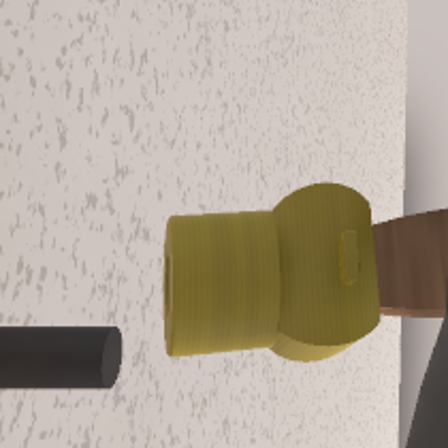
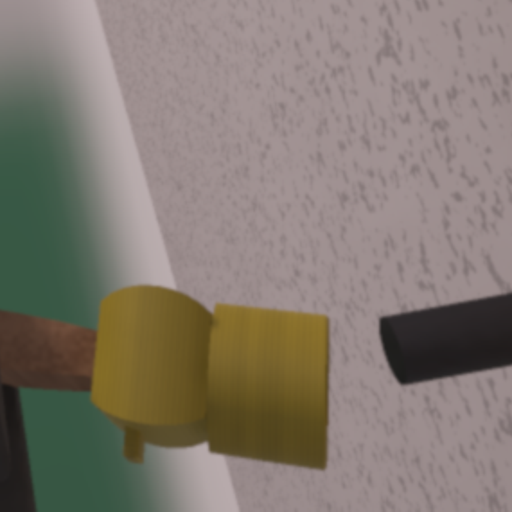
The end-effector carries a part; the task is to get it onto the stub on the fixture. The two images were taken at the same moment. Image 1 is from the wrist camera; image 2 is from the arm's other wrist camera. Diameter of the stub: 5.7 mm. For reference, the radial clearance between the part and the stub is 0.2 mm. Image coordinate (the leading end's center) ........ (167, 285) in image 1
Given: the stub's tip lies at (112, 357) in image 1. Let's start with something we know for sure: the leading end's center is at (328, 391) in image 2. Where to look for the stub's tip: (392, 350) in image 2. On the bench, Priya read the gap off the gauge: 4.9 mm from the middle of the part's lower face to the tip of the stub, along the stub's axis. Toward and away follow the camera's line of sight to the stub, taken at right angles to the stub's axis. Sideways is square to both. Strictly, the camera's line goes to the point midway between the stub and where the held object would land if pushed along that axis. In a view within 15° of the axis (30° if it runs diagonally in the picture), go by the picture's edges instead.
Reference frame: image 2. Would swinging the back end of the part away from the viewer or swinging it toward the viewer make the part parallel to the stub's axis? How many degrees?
toward, 11 degrees

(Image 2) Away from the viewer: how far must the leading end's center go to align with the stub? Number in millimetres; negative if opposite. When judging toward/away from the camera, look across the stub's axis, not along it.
-6.2

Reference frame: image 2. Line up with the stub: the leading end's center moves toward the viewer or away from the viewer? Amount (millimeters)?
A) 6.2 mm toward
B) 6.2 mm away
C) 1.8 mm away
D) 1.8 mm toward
A

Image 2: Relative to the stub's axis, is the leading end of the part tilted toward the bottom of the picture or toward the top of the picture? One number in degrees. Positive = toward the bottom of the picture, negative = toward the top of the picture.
18

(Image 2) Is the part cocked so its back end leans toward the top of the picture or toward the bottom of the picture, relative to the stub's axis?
up
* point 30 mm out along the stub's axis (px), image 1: (421, 357)
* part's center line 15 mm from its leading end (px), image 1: (318, 273)
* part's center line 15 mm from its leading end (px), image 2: (158, 369)
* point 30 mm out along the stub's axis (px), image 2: (45, 415)
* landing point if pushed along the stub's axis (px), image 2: (383, 381)
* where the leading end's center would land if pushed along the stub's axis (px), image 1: (118, 285)

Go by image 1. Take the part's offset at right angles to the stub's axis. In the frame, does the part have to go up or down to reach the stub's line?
It has to go down in the frame.

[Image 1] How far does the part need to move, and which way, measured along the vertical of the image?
6.6 mm toward the bottom
